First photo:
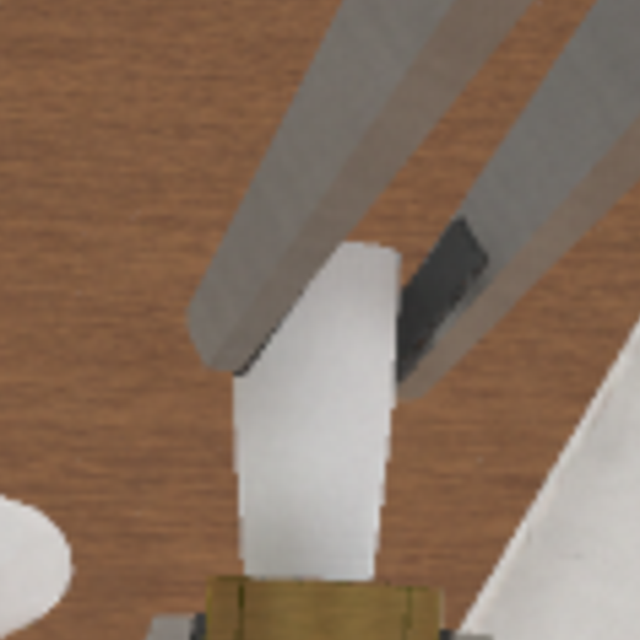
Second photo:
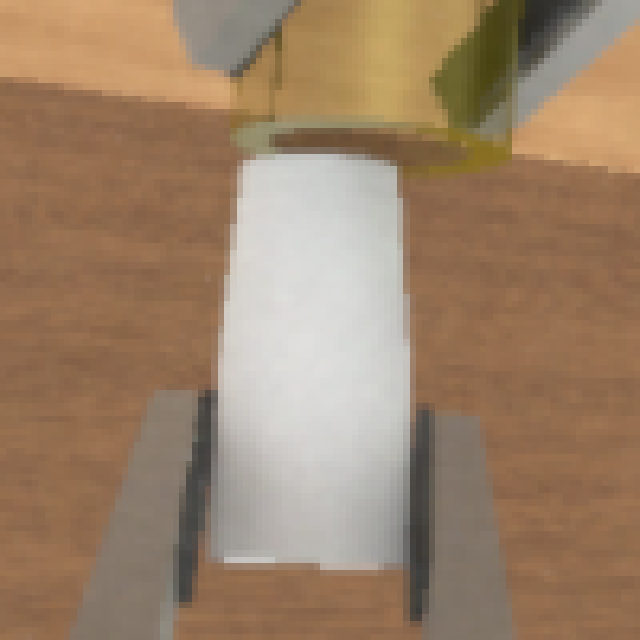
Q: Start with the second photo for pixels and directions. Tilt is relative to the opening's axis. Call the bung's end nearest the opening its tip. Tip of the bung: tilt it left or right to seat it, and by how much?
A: Right by 2°
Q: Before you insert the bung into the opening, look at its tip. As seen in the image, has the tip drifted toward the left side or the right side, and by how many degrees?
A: The left side, 2 degrees
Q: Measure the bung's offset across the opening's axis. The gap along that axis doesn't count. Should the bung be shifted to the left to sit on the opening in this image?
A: No
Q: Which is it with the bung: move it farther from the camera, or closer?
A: Move it closer to the camera, 7.4 mm.
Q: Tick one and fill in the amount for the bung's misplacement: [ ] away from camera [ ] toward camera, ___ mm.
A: Away from camera, 7.4 mm
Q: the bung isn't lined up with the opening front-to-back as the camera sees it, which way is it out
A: back, away from the camera
